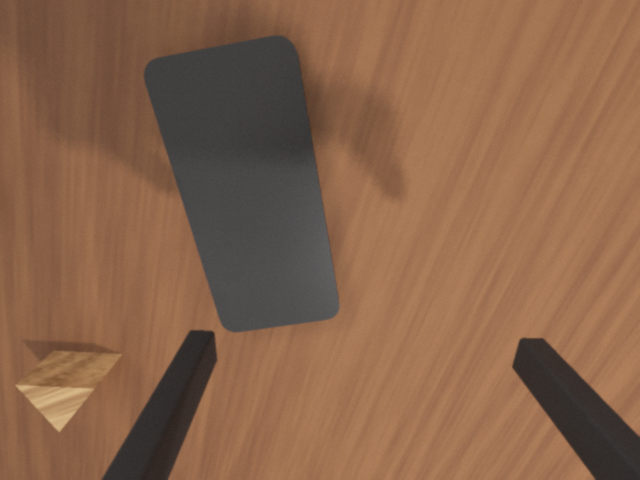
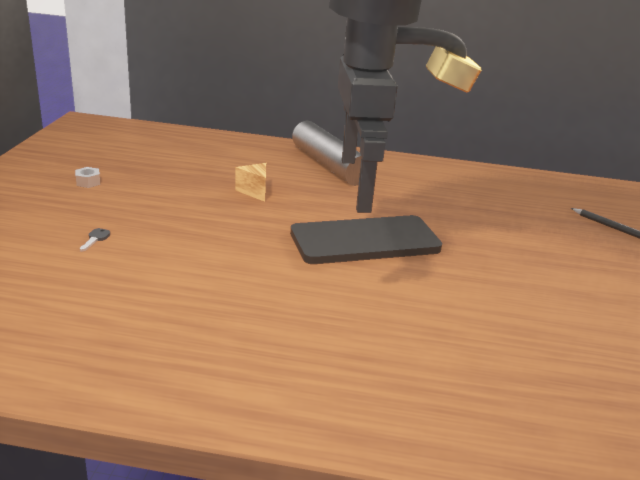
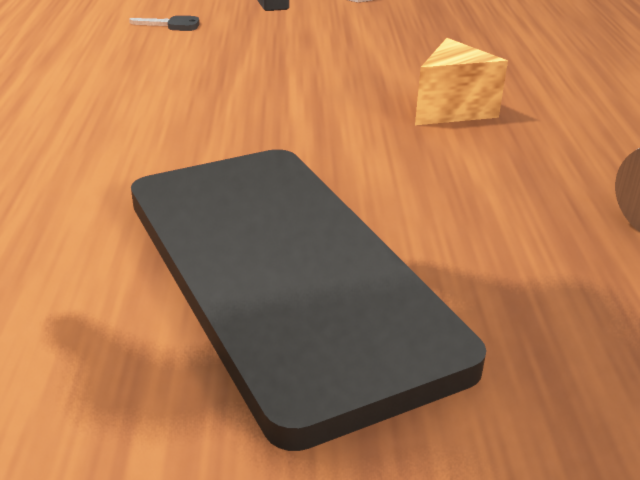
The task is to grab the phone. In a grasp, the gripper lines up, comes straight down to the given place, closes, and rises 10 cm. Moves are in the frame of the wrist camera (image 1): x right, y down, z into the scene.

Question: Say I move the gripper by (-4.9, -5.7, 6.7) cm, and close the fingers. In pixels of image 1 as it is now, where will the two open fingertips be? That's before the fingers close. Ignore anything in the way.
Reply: (162, 197) and (349, 202)

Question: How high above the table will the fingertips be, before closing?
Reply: 0.5 cm

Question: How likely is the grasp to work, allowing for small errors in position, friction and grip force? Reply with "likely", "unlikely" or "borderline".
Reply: likely
